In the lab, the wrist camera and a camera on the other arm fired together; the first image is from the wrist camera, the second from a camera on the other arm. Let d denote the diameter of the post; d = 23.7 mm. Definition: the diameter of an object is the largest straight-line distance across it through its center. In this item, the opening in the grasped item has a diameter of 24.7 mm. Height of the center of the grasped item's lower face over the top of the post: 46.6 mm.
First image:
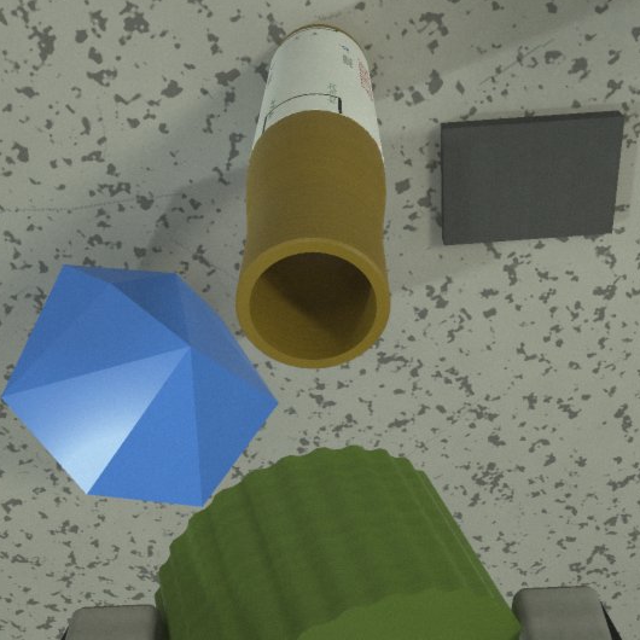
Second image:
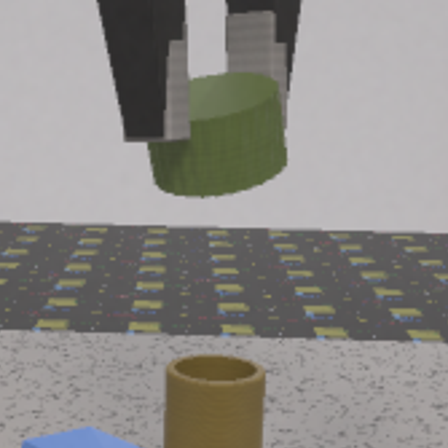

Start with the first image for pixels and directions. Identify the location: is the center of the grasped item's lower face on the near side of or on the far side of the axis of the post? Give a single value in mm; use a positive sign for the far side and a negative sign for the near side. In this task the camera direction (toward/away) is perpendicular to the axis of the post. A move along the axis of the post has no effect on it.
0.9
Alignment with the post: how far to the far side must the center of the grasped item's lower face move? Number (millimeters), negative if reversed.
-0.9
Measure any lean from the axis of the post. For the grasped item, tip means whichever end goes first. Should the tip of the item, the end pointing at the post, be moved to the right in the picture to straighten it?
Yes
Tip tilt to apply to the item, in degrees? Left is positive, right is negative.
-18.7°
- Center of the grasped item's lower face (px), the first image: (306, 563)
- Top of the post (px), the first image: (313, 308)
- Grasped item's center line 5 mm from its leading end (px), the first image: (322, 602)
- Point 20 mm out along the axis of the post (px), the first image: (311, 391)
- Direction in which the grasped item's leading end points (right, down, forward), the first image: [-0.37, -0.47, 0.80]
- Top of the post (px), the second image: (215, 368)
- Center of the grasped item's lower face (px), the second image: (220, 169)
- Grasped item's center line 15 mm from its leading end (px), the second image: (210, 105)
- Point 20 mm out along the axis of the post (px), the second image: (219, 285)
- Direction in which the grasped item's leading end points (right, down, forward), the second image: [0.18, 0.85, 0.49]
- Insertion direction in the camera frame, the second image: [-0.02, 0.97, 0.26]
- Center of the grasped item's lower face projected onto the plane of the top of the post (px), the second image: (212, 367)
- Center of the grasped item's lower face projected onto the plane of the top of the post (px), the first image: (313, 313)
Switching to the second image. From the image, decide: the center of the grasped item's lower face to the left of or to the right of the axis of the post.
Left
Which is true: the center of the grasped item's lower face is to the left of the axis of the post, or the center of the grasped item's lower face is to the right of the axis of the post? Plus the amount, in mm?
Left, 0.8 mm
